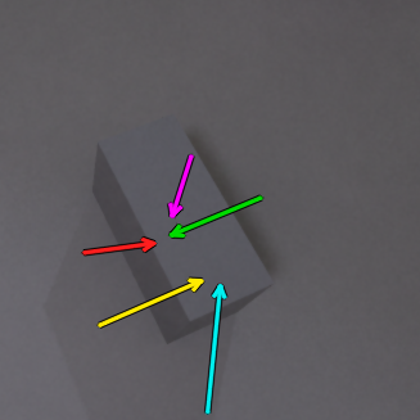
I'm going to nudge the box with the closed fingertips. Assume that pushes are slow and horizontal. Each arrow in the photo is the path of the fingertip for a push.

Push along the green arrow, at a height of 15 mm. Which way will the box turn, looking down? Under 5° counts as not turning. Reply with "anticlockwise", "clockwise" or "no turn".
no turn
